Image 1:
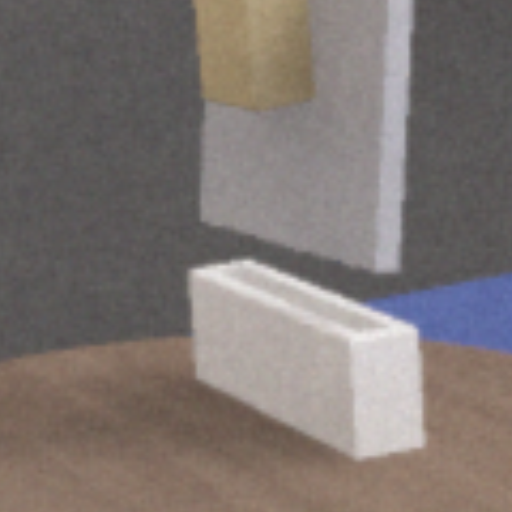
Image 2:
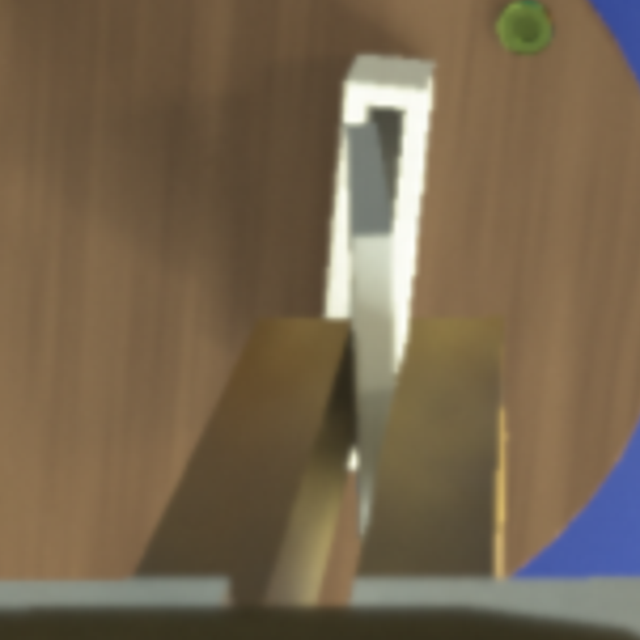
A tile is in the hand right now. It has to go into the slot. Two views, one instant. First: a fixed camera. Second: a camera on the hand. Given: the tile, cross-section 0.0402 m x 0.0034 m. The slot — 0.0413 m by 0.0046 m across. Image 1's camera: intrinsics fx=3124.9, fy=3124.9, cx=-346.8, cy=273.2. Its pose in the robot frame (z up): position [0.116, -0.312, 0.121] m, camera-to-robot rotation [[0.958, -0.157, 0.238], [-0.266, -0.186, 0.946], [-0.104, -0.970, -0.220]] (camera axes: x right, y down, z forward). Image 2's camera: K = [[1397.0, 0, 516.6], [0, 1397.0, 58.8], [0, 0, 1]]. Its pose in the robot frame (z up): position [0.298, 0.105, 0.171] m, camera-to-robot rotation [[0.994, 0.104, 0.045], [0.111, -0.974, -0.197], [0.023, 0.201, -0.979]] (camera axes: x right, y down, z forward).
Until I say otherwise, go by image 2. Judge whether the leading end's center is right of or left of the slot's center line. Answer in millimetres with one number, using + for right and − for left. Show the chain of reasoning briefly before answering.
Leading end at [366, 302], slot at [368, 283]
Gap along the axis ≈ 6.8 mm
Pushed straight in, it lands at [371, 280]
Its miss has a component of 1.7 px right
Scale that way ≈ 8.88 px/mm
Offset = 1.7 / 8.88 = 0.2 mm
=> 0.2

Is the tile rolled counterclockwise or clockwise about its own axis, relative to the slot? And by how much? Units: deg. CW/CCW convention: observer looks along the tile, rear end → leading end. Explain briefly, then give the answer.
Across its leading end, its midline runs from [350, 303] to [381, 301]
Matched to the slot, that would run from [350, 301] to [381, 303]
So it's rolled about 7° counterclockwise
=> counterclockwise, 7°

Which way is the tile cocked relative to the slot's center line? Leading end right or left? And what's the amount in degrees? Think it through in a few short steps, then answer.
Leading end at [366, 302]
30 mm back along its center line: [376, 432]
If it were straight, that would be at [337, 430]
The difference has a component of 38.7 px right
At about 11.49 px/mm, that's 38.7 / 11.49 = 3.4 mm
Its rear end leans asin(3.4 / 30) = 7° that way, so its leading end points left
=> left, 7°
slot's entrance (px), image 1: [297, 297]
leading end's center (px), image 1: [294, 244]
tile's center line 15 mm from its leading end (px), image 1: [299, 129]
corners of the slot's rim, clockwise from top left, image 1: [211, 270], [242, 265], [391, 326], [358, 332]
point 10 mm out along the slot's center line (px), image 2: [361, 316]
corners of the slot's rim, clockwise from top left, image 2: [364, 103], [406, 108], [372, 453], [332, 449]
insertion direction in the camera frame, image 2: [-0.02, -0.20, 0.98]
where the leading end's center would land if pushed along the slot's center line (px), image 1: [297, 296]

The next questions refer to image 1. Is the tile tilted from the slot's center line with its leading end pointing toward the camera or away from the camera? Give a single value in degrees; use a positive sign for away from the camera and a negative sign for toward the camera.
-3

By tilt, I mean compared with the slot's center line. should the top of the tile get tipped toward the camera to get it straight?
yes
